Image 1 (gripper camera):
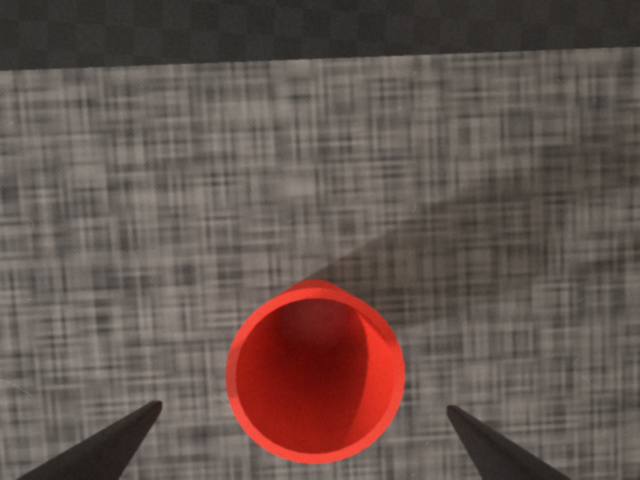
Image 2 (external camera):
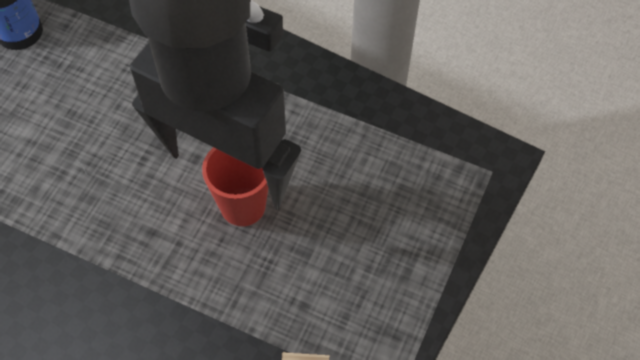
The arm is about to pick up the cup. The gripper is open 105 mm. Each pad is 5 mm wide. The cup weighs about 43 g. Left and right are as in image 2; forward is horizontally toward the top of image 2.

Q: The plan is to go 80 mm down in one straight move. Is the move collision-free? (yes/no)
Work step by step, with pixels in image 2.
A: Path of the gripper's tip: [226, 181] to [233, 221]
Height above the table: 70 mm to -10 mm
After 71 mm, a finger hits the table at [280, 242].
Answer: no
